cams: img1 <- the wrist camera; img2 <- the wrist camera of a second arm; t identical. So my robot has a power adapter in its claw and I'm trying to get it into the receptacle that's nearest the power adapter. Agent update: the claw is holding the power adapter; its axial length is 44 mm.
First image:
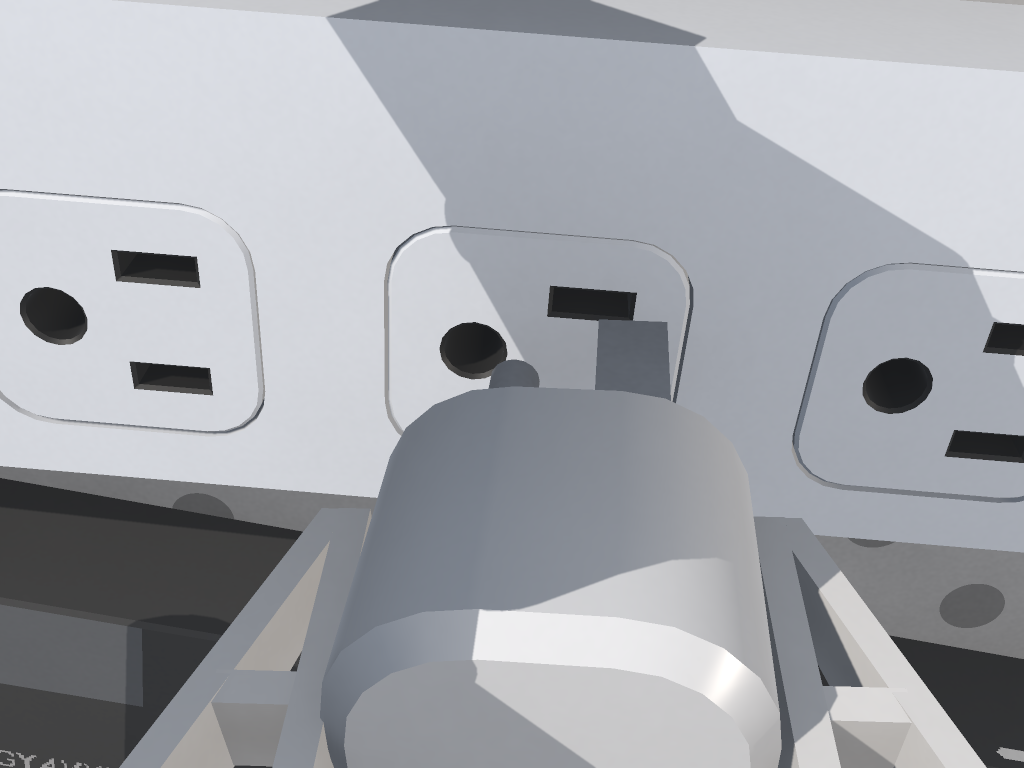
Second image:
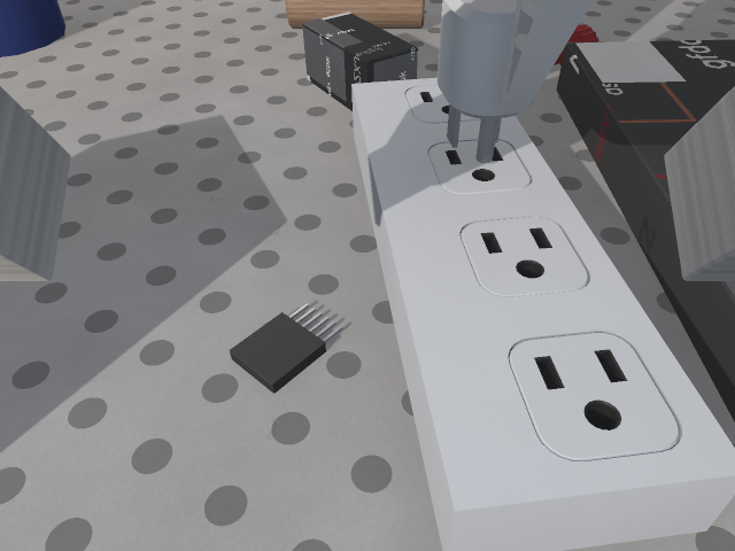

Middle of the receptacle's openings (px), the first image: (533, 356)
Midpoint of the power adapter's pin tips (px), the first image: (576, 379)
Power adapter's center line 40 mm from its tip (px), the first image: (548, 716)
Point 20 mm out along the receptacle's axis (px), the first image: (522, 487)
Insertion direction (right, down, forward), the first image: [0.06, -0.57, 0.82]
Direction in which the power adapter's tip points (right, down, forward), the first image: [0.09, -0.56, 0.82]
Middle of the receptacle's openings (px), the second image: (478, 164)
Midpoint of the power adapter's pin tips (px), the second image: (477, 149)
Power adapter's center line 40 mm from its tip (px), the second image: (495, 12)
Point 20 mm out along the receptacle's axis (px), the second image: (485, 101)
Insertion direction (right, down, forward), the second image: [0.02, 0.75, 0.67]
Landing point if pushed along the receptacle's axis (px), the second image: (476, 156)
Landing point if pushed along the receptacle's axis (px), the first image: (576, 365)

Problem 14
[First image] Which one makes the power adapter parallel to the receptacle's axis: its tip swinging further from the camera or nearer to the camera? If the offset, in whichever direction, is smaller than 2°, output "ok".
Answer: ok

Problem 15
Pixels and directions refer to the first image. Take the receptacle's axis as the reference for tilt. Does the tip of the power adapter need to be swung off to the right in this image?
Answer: No.

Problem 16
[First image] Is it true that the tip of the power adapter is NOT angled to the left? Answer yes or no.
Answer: yes

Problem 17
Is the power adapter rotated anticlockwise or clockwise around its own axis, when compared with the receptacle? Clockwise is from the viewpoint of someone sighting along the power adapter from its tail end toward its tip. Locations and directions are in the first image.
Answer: Anticlockwise

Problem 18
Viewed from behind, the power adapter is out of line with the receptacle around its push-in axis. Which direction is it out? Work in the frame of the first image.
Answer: Counterclockwise

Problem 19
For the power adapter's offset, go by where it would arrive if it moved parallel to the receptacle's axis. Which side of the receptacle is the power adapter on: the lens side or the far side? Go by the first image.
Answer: the far side

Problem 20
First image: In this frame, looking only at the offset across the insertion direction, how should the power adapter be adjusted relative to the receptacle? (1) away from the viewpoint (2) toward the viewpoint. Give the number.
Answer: 2

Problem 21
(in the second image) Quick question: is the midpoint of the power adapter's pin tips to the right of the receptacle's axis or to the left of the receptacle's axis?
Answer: Left

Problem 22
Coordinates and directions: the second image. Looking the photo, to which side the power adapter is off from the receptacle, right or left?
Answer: Left
